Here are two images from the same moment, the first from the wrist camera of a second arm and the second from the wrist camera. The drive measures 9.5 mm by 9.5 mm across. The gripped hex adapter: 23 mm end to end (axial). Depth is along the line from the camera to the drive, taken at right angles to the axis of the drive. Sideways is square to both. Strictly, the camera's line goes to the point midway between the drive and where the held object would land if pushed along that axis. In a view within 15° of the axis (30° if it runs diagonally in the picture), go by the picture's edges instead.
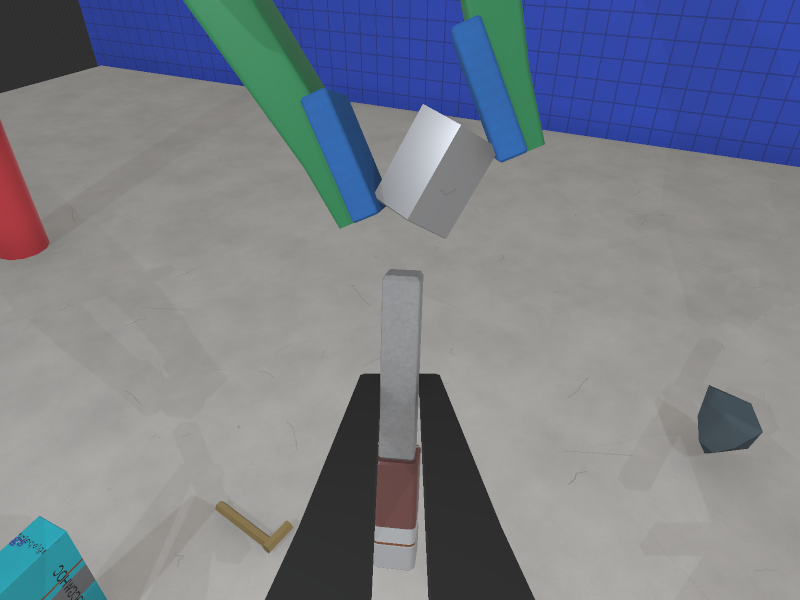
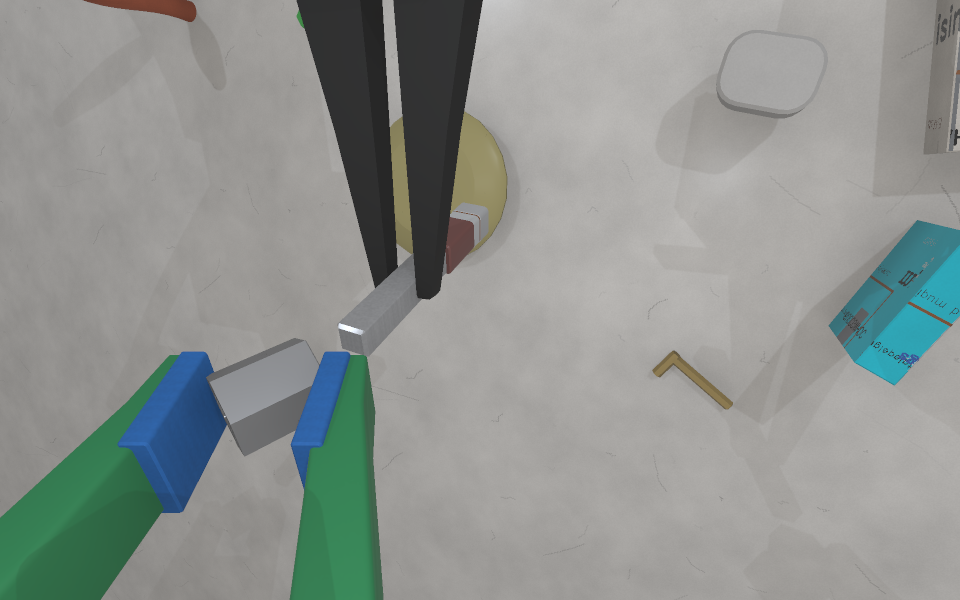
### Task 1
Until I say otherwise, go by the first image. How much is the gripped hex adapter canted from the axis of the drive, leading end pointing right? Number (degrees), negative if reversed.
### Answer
-28
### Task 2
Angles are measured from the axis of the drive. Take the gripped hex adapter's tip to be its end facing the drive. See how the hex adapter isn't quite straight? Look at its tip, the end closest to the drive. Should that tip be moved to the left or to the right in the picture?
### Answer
Right
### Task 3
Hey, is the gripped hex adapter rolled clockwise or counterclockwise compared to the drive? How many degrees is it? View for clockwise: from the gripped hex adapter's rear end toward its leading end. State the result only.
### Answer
0°
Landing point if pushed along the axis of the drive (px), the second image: (347, 341)
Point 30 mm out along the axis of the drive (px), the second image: (278, 415)
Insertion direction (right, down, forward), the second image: [0.41, -0.53, 0.74]
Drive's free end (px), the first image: (403, 272)
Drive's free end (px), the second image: (351, 342)
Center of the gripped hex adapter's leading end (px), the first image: (411, 215)
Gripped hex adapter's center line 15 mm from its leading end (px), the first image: (442, 160)
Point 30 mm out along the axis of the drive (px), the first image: (407, 148)
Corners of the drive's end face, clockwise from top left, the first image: (389, 268), (420, 270), (417, 277), (385, 275)
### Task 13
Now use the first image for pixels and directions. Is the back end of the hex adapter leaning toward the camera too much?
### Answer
Yes
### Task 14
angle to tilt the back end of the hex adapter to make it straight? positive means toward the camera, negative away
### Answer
-2°
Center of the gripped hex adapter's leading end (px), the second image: (315, 372)
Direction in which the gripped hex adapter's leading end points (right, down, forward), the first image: [-0.49, 0.83, 0.26]
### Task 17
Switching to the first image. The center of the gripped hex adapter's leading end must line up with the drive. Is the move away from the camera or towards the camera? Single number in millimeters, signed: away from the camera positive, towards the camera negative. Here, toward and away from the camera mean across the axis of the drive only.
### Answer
0.0
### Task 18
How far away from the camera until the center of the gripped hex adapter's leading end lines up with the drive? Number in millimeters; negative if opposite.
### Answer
0.0
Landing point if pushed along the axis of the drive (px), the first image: (409, 273)
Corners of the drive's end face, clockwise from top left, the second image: (337, 327), (361, 334), (365, 356), (342, 349)
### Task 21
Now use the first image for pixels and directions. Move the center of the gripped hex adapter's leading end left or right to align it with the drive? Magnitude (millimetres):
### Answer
1.5 mm left
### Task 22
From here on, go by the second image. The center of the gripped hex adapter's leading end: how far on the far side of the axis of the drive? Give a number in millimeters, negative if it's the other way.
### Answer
1.1
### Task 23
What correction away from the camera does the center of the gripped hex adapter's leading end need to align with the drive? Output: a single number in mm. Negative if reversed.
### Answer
-1.1
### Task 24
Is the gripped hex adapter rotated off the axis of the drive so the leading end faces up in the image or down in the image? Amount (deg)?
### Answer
20° down
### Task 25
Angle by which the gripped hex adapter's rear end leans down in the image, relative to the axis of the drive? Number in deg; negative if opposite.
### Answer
-20
